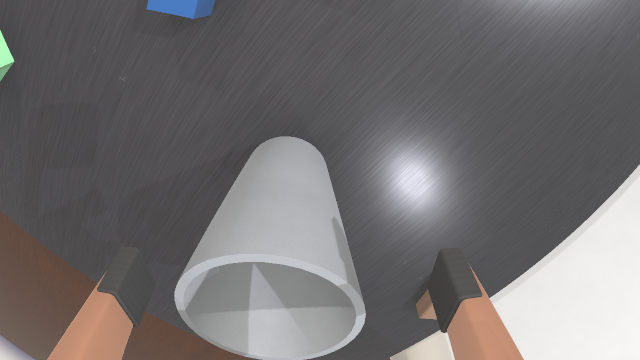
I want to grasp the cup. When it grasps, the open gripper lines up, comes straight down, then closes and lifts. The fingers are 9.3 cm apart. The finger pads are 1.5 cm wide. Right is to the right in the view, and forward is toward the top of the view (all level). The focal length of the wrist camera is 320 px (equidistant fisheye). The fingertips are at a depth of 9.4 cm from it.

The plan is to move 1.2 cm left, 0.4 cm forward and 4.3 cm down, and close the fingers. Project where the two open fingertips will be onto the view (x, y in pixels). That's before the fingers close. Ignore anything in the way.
[159, 186] and [375, 185]

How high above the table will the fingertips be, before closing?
6.3 cm

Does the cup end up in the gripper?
No.
